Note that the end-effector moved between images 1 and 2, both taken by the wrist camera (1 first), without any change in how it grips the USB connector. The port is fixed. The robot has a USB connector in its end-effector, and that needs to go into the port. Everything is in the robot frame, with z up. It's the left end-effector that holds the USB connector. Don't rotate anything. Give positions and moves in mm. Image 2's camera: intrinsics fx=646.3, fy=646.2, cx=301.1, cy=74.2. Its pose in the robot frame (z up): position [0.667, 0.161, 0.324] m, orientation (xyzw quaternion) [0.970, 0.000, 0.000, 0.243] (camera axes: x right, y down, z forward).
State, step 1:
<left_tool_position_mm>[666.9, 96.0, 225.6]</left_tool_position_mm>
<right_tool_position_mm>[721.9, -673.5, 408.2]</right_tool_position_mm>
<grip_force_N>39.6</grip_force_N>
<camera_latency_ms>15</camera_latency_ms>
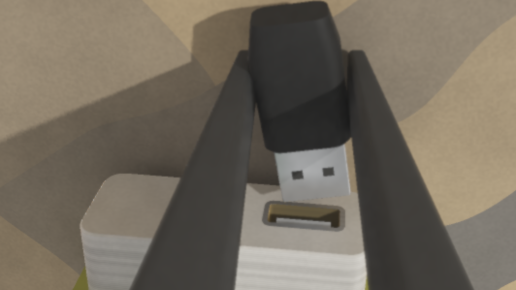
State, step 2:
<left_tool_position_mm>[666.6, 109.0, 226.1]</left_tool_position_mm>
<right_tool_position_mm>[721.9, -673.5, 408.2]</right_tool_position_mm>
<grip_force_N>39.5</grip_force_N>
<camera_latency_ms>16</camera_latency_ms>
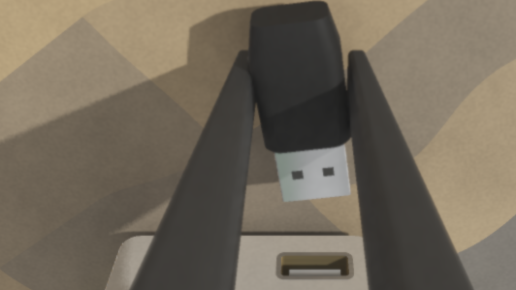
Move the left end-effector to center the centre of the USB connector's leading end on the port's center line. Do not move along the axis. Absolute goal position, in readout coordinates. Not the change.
[666.4, 109.0, 227.2]
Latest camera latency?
16 ms
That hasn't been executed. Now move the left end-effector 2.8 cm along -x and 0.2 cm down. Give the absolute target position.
[638.6, 109.0, 224.1]
